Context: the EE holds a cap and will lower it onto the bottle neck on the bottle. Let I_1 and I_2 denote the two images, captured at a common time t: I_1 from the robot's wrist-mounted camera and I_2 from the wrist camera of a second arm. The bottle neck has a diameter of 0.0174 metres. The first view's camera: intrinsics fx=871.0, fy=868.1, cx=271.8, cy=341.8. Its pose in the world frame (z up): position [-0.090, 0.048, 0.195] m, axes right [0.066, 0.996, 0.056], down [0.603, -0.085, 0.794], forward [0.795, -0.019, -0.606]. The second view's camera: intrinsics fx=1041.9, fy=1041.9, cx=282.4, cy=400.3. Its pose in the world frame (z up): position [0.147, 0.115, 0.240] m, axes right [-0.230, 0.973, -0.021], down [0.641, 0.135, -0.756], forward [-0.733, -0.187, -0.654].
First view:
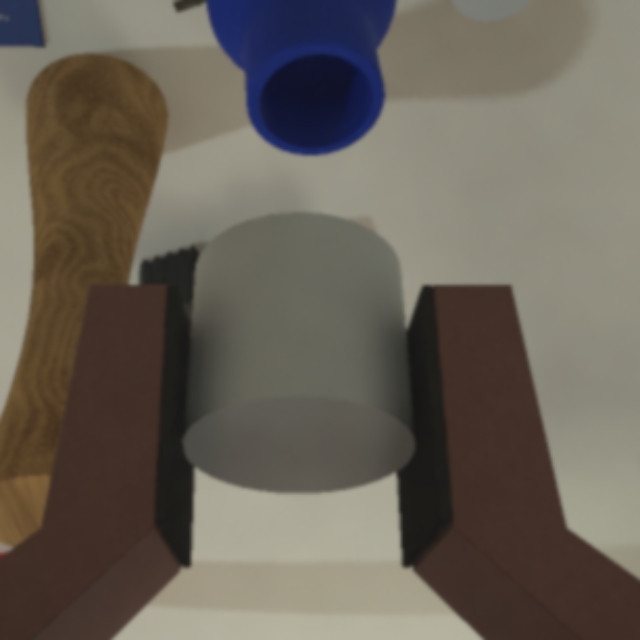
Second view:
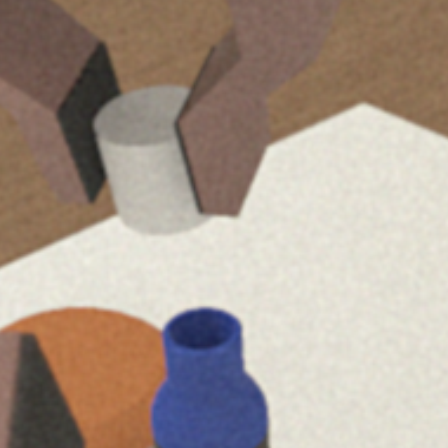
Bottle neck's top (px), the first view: (316, 103)
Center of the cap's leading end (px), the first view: (297, 276)
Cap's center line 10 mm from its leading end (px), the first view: (298, 359)
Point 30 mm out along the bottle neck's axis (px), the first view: (341, 284)
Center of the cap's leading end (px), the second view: (171, 204)
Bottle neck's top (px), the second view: (202, 329)
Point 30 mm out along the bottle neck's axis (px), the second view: (191, 206)
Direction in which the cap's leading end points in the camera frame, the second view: [0.12, 0.70, 0.70]
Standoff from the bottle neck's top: 0.029 m
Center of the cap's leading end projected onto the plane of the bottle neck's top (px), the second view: (184, 324)
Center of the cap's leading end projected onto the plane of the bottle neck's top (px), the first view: (280, 100)

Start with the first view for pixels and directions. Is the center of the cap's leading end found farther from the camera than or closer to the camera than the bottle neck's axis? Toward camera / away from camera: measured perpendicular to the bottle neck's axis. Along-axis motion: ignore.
Closer

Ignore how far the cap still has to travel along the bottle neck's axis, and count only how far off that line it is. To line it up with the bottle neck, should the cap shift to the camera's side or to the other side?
the other side

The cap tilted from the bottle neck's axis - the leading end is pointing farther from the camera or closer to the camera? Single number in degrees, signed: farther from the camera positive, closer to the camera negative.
-5.2

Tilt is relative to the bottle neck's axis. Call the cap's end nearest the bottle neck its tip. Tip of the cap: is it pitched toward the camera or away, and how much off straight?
Toward, 5.2°

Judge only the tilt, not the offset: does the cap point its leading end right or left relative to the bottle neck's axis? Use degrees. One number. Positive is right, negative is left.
4.6
